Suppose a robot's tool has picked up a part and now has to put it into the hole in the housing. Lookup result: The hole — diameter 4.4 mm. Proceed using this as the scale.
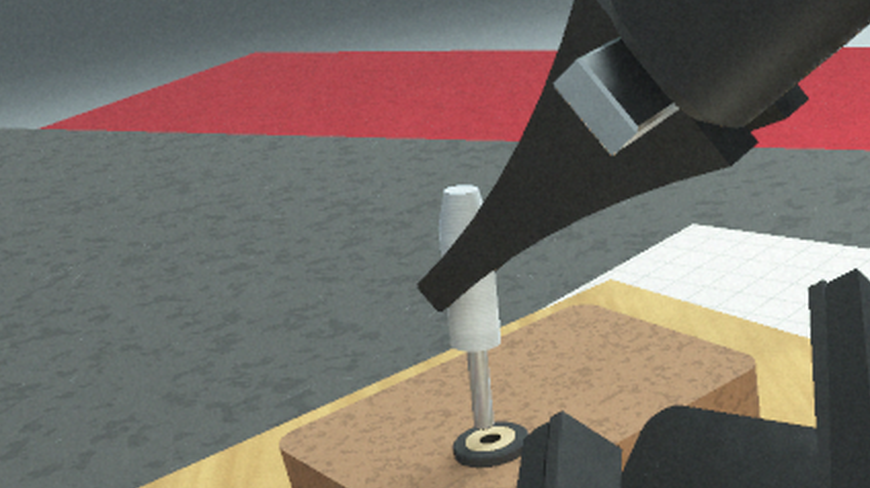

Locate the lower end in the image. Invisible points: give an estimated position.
[484, 427]

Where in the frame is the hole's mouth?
[490, 438]

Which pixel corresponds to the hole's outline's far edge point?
[489, 434]

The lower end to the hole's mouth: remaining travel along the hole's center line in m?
0.0026 m

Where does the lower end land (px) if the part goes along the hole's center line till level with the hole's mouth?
[486, 438]

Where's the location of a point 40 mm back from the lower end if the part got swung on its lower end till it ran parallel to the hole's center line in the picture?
[443, 238]

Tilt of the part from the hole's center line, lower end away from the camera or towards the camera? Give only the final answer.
towards

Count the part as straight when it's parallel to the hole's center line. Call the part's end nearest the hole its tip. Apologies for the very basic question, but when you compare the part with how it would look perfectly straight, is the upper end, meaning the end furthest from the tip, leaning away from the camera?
Yes

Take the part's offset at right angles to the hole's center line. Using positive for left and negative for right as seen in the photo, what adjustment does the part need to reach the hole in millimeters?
-0.7 mm

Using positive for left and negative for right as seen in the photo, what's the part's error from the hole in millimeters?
+0.7 mm

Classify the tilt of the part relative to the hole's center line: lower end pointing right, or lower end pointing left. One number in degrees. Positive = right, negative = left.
-6
